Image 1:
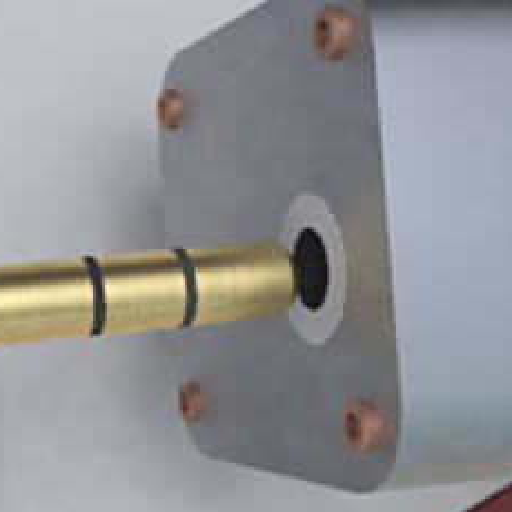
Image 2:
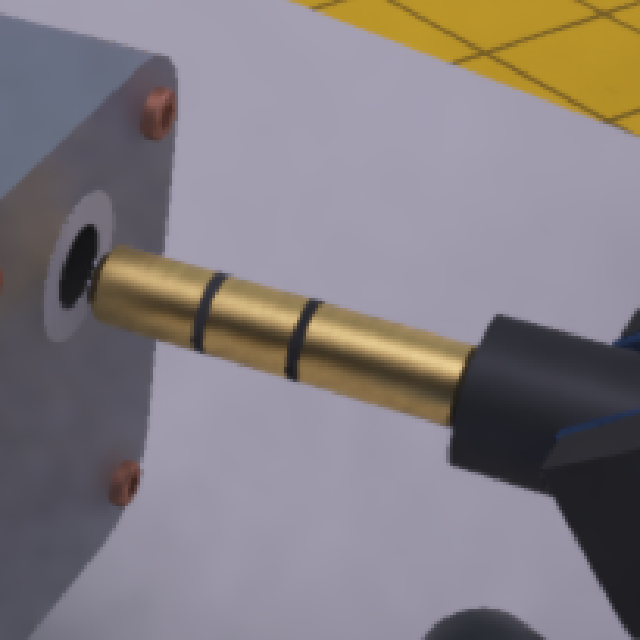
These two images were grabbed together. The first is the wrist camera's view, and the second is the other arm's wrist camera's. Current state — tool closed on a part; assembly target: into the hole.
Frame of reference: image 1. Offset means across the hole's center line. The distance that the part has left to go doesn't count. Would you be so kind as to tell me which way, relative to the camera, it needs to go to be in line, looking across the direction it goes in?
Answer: Toward the camera
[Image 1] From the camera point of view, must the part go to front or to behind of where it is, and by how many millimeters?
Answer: To front, 1 mm
